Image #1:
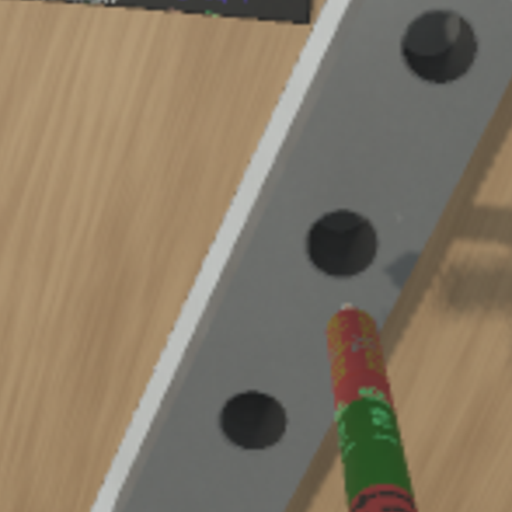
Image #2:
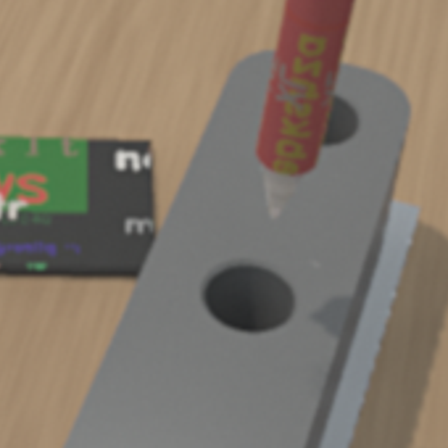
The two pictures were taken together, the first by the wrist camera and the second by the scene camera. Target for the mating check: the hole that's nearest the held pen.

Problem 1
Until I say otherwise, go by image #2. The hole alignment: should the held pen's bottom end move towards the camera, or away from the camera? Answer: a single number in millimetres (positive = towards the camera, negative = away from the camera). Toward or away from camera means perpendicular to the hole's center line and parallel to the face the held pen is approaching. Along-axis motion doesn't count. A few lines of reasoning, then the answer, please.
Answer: Image #2: leading end at (273, 216), hole at (250, 295)
Image #1: leading end at (347, 305), hole at (342, 245)
Let g be the gap along the axis, d the offset away from image #2's camera, and s the offset to the right in image #2
s ≈ 1.4 mm
In image #2 it looks 9.7 mm out along the axis: 0.68 g + 0.73 d = 9.7
In image #1 it looks 9.2 mm out along the axis: 0.34 g - 0.89 d + 0.3 s = 9.2
Solving: g = 17.6 mm, d = -3.1 mm
Answer: -3.1

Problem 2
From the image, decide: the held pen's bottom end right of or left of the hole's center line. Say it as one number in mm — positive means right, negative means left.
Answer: 1.4

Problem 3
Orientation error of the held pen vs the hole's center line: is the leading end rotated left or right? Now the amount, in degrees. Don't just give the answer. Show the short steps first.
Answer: Leading end at (273, 216)
30 mm back along its center line: (315, 21)
If it were straight, that would be at (303, 23)
The difference has a component of 11.9 px right
At about 9.19 px/mm, that's 11.9 / 9.19 = 1.3 mm
Its tail end leans asin(1.3 / 30) = 2° that way, so its leading end points left
Answer: Left, 2°
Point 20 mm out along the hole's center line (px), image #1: (344, 290)
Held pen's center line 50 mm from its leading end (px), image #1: (374, 466)
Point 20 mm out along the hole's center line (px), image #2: (266, 183)
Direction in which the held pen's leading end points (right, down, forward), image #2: [-0.13, 0.71, 0.69]
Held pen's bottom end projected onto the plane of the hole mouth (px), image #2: (258, 314)
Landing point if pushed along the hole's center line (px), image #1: (345, 264)
